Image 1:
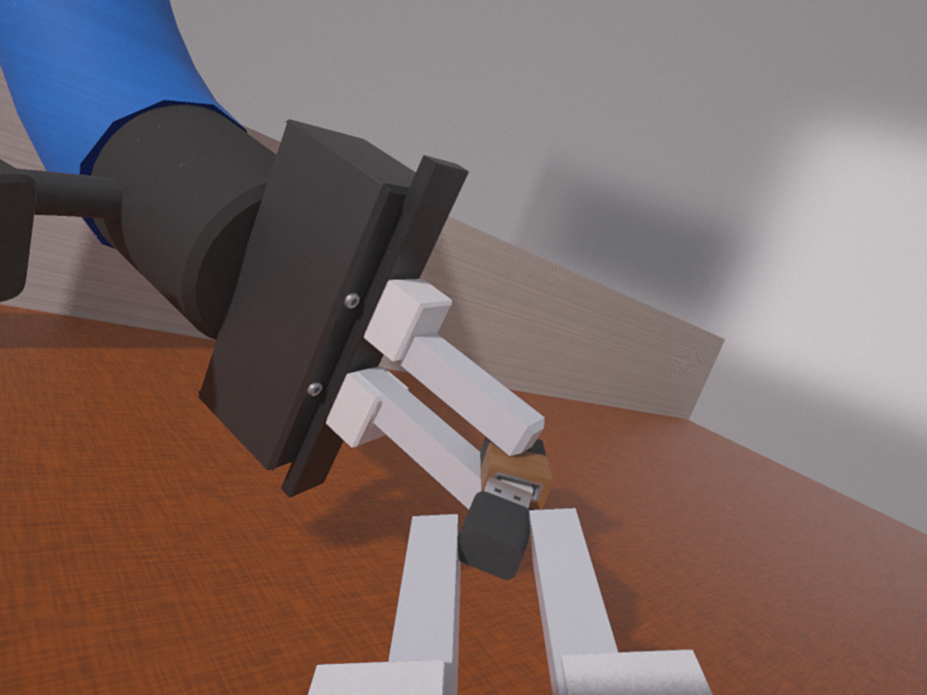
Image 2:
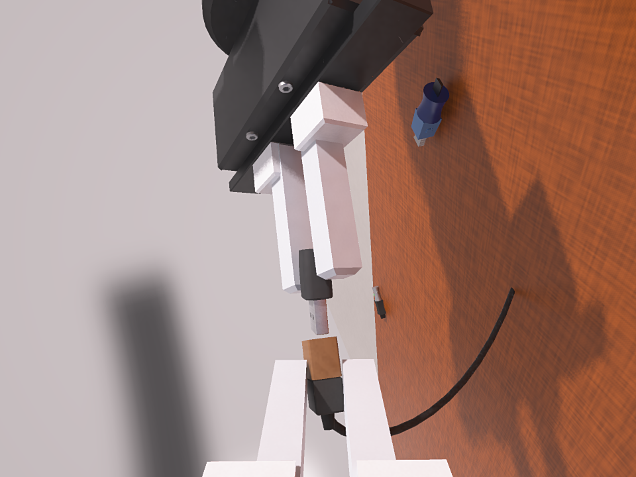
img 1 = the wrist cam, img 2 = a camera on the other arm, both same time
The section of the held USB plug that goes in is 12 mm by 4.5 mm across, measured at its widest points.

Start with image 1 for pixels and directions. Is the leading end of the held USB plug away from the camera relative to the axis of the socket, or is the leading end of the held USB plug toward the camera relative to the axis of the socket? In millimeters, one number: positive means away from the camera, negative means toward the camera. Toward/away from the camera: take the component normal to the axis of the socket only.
-0.7
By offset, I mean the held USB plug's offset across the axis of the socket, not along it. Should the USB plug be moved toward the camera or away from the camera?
away from the camera
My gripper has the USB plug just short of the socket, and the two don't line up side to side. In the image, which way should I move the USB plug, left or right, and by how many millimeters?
Right, 2.4 mm
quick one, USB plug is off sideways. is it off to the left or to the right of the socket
to the left
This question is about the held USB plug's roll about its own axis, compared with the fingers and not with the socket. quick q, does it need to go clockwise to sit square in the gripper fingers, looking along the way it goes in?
no
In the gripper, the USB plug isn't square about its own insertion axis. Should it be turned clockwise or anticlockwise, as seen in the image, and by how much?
anticlockwise, 21°
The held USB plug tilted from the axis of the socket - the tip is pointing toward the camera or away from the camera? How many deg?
5° away
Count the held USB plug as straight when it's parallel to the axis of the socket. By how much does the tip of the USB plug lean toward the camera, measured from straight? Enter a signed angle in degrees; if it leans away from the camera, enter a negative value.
-5°
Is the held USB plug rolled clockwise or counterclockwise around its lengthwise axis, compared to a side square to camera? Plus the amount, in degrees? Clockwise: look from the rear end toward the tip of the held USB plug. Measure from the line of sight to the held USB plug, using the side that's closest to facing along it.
3° clockwise
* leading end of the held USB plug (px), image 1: (508, 491)
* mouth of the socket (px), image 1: (516, 487)
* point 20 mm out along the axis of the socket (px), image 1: (522, 532)
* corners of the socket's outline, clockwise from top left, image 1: (497, 474), (540, 485), (535, 500), (492, 489)
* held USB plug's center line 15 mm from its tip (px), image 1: (499, 520)
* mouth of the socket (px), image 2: (318, 338)
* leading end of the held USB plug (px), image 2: (319, 331)
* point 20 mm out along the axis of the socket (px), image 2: (311, 283)
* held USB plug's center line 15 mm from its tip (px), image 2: (316, 289)
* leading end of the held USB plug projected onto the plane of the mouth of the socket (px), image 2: (320, 338)
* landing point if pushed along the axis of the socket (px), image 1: (507, 486)
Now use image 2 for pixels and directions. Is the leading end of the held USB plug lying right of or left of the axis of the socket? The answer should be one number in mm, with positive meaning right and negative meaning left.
+0.7
